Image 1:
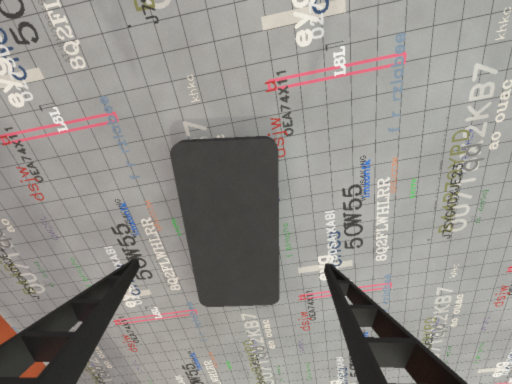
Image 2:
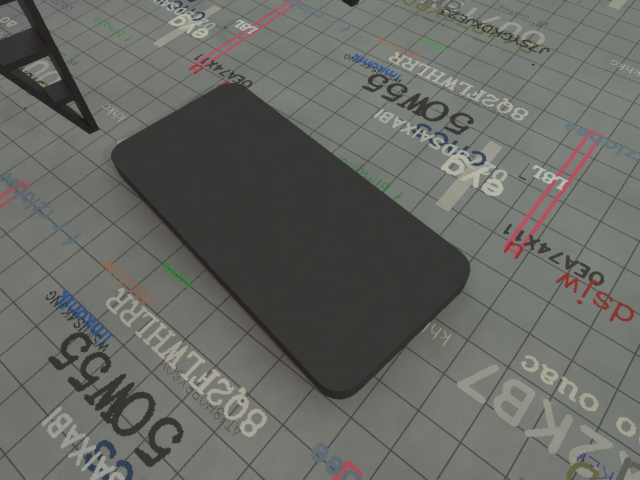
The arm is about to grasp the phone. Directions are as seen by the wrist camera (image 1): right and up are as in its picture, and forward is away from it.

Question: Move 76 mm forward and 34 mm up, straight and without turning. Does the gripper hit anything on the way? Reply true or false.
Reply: true

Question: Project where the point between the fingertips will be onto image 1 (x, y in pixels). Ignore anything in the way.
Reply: (241, 198)

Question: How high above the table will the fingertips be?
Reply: -19 mm
